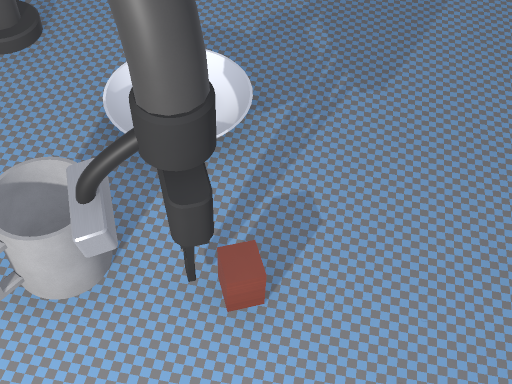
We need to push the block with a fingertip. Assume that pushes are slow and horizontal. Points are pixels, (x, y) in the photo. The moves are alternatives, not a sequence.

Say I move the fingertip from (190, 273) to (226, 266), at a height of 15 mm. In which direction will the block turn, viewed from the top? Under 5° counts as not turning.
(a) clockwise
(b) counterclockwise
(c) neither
a

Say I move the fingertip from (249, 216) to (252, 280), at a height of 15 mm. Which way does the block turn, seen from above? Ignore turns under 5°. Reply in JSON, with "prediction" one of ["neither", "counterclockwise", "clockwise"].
{"prediction": "clockwise"}

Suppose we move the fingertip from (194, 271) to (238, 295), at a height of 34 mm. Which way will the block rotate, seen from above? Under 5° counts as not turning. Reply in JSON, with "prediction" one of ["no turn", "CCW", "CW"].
{"prediction": "CCW"}

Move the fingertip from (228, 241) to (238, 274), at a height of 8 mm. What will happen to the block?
It slides along with almost no turn.

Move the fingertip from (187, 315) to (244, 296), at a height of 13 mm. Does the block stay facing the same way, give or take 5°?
No

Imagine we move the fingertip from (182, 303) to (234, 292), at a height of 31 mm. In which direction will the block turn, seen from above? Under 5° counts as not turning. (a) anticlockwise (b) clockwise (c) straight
a
